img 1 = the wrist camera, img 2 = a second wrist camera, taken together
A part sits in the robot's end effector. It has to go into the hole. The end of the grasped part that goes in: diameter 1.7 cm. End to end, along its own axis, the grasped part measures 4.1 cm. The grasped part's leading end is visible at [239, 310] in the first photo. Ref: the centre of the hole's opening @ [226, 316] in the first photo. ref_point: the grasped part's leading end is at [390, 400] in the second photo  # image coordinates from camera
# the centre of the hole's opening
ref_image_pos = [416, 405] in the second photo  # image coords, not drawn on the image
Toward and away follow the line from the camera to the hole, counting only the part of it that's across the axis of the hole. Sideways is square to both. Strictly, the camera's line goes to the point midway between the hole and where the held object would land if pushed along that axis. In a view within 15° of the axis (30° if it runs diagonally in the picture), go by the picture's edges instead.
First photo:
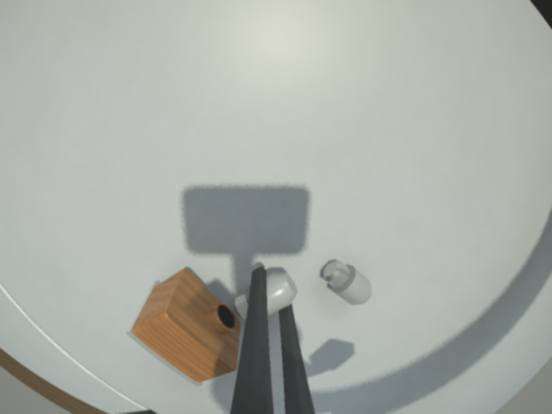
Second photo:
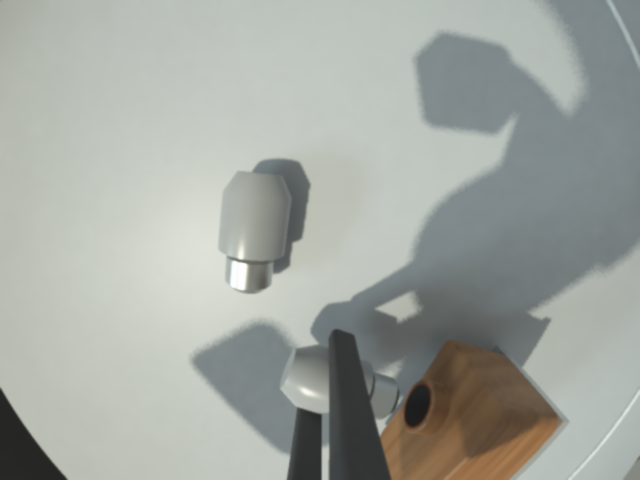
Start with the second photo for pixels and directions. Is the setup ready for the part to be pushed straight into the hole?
Yes. It's lined up and straight, so slide it straight in.
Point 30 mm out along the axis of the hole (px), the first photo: [261, 298]
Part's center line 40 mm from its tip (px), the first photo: [290, 283]
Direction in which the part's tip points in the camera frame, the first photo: [-0.83, 0.53, 0.16]
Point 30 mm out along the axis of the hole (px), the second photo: [347, 387]
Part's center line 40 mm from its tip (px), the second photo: [289, 368]
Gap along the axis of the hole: 11.9 mm
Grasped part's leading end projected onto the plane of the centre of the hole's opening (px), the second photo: [416, 405]
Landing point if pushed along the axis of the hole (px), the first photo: [226, 316]
